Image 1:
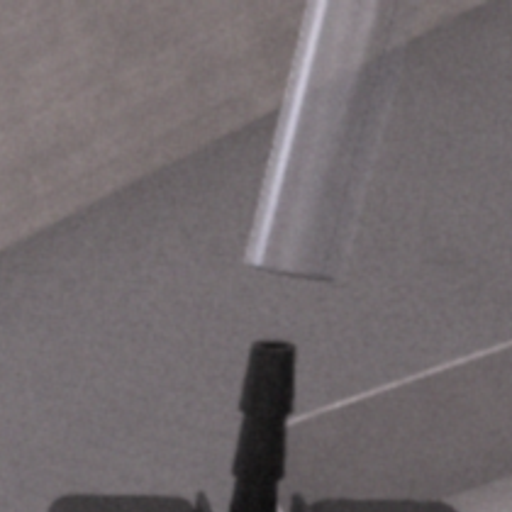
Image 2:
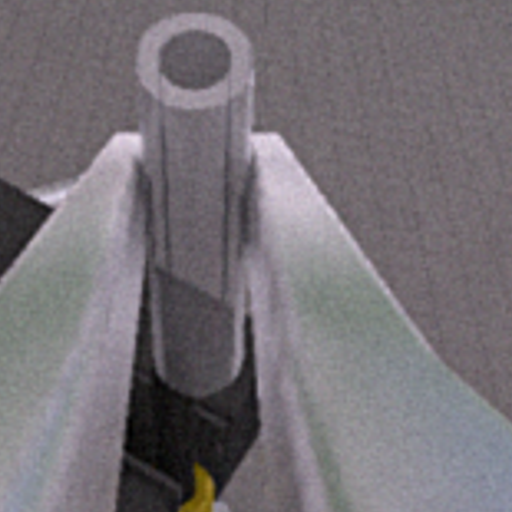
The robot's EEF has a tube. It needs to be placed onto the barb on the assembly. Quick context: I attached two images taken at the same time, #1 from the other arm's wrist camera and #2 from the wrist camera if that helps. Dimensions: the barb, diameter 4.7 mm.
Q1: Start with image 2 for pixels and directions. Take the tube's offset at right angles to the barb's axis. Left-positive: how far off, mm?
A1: -2.5 mm
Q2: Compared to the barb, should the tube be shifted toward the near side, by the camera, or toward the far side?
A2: Toward the far side, 3.3 mm.
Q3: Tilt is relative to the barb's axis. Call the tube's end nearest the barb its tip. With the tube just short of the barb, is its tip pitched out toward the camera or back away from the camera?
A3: Back away from the camera
